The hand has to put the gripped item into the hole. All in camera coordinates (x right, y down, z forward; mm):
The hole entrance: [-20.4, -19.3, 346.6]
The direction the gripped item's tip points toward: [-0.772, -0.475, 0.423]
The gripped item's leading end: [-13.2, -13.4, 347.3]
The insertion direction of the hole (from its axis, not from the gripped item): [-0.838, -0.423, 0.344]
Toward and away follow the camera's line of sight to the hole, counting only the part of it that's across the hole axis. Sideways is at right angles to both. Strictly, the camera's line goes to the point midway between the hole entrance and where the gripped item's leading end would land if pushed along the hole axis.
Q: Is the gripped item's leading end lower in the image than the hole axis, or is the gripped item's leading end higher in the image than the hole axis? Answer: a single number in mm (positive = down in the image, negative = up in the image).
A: +2

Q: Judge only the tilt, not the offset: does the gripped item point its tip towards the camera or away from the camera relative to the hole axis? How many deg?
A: Away, 5.1 degrees

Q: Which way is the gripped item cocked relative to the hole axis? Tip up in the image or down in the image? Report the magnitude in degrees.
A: Up, 4.3 degrees

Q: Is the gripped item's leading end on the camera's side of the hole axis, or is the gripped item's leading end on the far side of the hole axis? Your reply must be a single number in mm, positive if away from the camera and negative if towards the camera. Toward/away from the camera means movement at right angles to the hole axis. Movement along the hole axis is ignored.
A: +4
